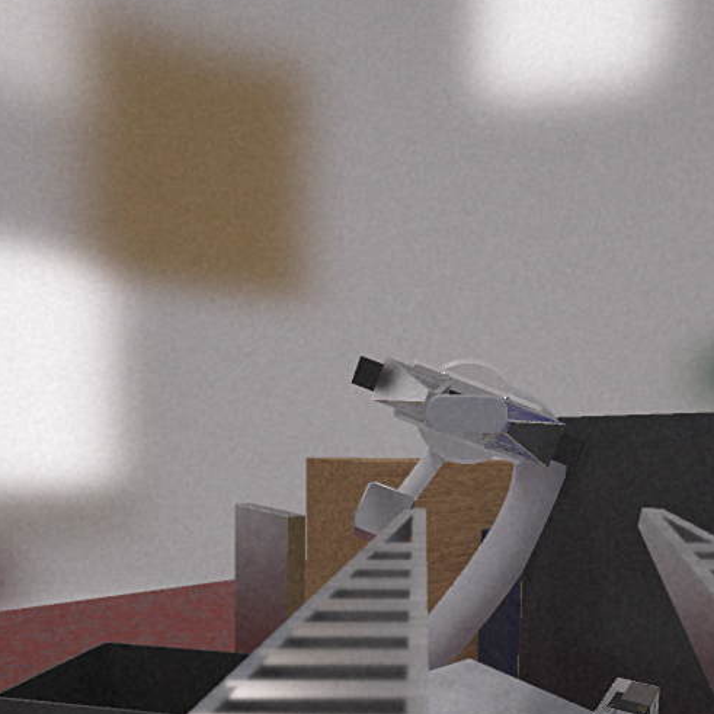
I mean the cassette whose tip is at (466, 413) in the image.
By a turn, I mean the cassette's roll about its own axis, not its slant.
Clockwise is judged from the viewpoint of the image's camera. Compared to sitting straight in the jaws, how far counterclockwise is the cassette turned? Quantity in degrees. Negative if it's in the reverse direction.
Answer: 20
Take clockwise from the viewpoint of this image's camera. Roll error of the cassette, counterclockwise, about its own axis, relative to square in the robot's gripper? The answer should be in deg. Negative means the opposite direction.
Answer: 20
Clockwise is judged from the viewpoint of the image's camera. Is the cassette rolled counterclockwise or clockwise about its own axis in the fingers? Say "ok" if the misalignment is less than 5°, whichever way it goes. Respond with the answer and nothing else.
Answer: counterclockwise
